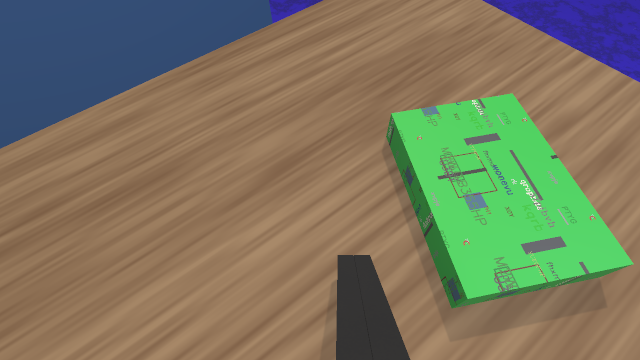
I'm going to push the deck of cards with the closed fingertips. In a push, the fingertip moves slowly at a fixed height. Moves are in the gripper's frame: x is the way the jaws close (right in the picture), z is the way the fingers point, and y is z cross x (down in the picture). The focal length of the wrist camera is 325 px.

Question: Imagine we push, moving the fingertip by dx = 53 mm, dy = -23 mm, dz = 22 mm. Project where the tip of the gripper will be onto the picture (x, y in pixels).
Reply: (457, 203)

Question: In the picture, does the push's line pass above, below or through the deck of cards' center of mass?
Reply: Through it

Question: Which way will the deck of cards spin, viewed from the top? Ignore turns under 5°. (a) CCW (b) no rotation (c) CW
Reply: b
